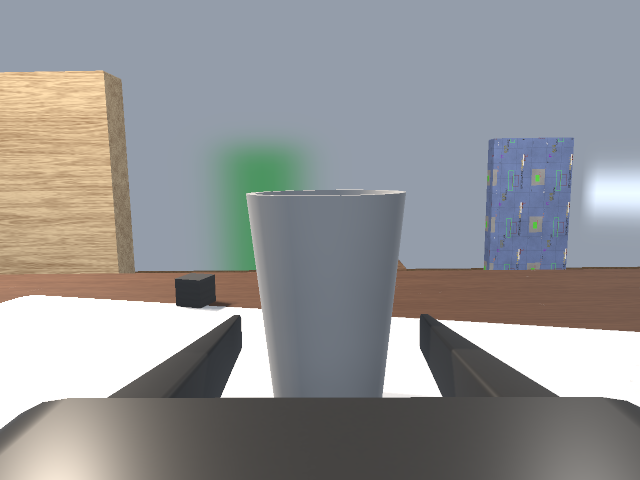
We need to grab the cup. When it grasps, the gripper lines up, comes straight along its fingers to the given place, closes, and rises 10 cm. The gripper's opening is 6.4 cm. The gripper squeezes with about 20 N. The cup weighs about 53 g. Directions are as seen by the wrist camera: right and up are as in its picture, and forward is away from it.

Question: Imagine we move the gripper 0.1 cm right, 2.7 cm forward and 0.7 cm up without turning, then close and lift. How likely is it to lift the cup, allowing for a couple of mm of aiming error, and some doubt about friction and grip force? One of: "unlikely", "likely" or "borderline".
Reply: likely

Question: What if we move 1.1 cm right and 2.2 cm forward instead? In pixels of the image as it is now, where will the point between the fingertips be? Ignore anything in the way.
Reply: [356, 320]

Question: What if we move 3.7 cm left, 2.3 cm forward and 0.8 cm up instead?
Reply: [239, 300]

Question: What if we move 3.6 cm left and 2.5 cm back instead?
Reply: [212, 347]

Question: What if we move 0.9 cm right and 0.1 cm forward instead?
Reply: [355, 330]
